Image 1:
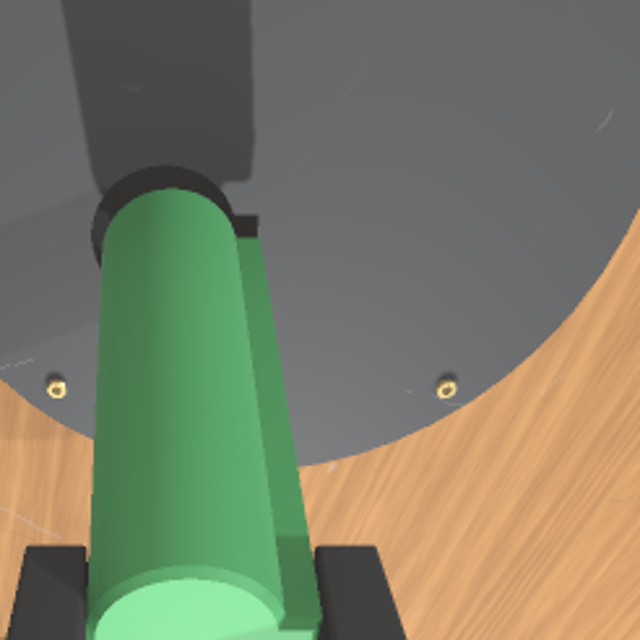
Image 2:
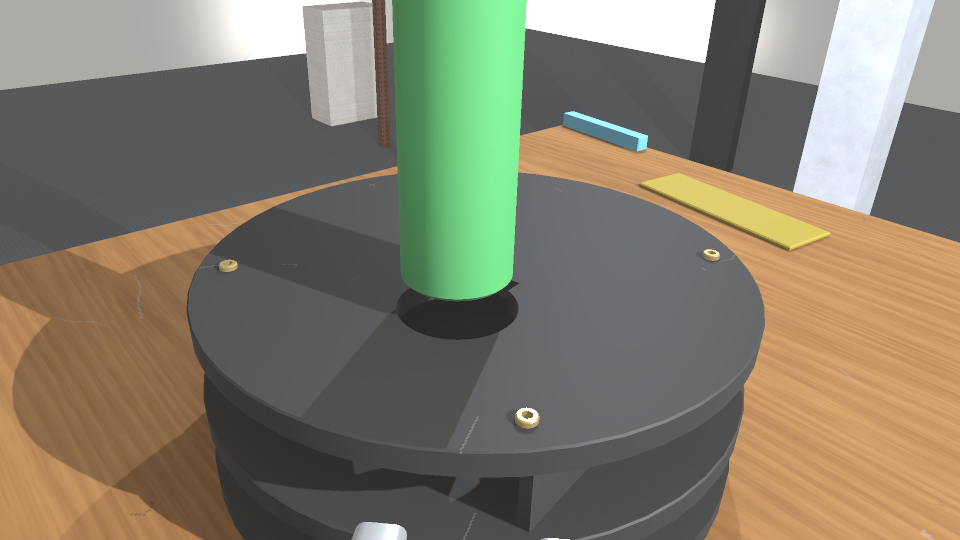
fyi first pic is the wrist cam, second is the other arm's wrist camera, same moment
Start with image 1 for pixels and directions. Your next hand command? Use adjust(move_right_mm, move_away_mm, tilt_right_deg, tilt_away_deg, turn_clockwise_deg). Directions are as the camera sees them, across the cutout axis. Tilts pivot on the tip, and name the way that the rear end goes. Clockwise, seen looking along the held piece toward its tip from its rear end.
adjust(-1.0, 1.0, 0, 0, 0)
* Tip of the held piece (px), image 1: x=169, y=251
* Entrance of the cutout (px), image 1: x=163, y=237
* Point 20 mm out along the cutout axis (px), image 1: x=165, y=294
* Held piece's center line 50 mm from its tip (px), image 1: x=176, y=420
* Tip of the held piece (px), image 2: x=456, y=275
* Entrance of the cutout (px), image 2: x=457, y=305
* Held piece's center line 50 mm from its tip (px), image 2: x=459, y=47
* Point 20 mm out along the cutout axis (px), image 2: x=458, y=225
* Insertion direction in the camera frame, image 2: [-0.03, 0.89, 0.46]
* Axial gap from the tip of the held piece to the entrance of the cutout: 0.0071 m
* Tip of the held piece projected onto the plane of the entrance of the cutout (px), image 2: x=456, y=302
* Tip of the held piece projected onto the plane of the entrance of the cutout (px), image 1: x=168, y=232
